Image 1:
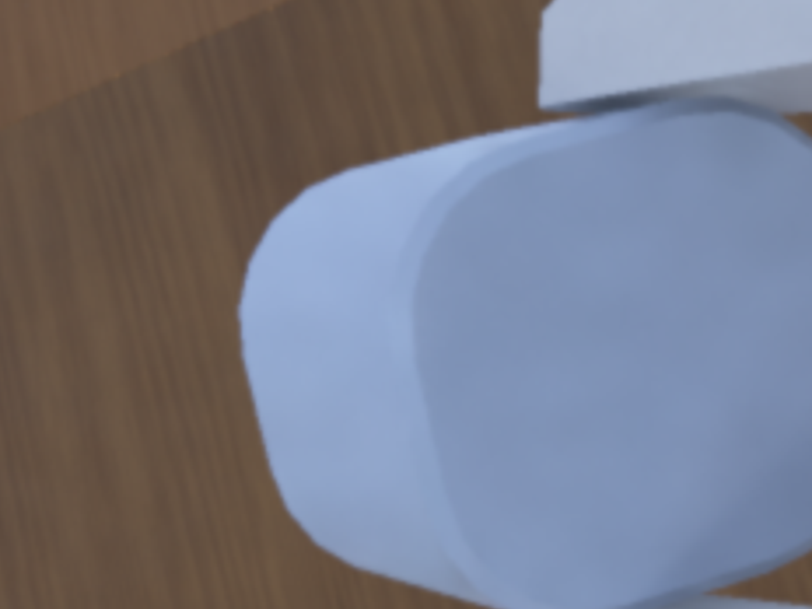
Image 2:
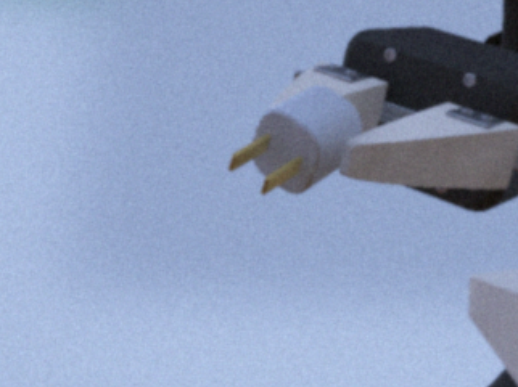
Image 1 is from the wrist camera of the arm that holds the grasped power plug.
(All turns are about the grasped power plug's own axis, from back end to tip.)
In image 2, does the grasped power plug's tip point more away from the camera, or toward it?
Toward
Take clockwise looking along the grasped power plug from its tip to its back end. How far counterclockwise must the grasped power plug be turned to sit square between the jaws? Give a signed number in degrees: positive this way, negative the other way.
+15.5
